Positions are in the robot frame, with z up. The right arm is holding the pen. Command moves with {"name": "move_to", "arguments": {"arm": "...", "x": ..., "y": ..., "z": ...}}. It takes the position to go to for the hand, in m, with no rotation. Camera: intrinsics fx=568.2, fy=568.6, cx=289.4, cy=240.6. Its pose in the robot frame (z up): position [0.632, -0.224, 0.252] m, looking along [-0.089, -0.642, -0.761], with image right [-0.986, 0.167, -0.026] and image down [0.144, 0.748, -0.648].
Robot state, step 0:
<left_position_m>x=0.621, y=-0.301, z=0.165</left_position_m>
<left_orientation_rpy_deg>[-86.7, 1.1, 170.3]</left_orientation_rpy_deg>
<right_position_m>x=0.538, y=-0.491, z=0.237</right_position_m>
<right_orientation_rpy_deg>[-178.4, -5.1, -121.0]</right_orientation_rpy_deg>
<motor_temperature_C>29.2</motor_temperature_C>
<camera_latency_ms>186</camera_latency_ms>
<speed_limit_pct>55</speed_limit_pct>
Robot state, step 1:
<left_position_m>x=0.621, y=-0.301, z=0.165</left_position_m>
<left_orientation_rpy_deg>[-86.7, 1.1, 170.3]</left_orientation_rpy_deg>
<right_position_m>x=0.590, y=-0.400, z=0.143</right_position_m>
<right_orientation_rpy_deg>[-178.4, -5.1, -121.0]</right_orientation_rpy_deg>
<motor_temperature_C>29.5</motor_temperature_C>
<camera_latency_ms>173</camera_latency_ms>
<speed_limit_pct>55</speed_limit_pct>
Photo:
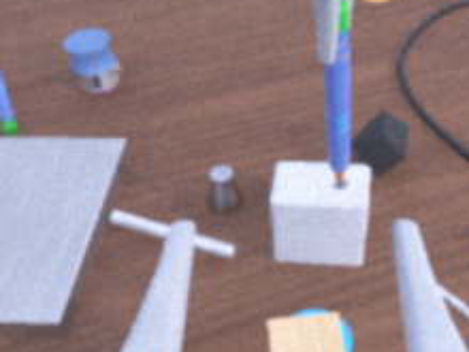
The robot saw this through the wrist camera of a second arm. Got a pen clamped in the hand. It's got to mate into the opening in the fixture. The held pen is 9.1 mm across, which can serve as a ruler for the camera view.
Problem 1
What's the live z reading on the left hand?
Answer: 0.165

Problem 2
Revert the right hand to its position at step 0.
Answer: {"name": "move_to", "arguments": {"arm": "right", "x": 0.538, "y": -0.491, "z": 0.237}}
